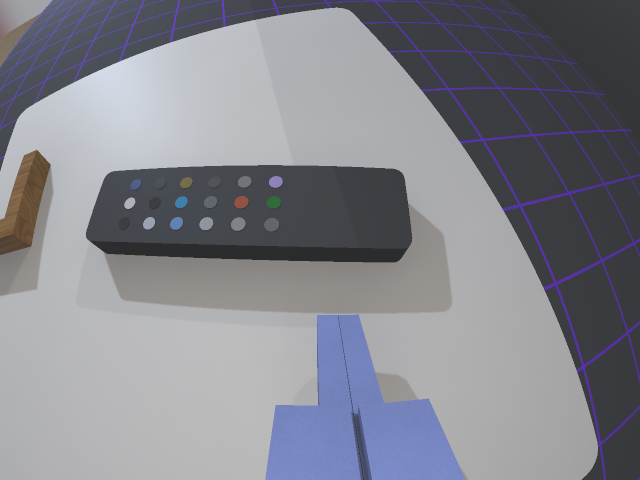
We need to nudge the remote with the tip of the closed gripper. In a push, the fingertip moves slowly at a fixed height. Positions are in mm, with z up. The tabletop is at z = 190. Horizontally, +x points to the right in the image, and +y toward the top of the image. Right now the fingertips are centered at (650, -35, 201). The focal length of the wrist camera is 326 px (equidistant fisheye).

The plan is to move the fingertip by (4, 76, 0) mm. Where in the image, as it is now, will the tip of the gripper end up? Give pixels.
(341, 185)

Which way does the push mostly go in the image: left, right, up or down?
up

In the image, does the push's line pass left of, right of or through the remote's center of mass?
Right of it

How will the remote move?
It slides, and turns counterclockwise by about 25° (seen from above).

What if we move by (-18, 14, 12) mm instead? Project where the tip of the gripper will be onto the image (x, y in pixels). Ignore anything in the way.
(293, 296)

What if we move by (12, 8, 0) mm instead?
(363, 316)

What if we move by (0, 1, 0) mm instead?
(337, 333)

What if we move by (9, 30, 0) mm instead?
(355, 269)

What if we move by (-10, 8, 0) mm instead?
(315, 316)
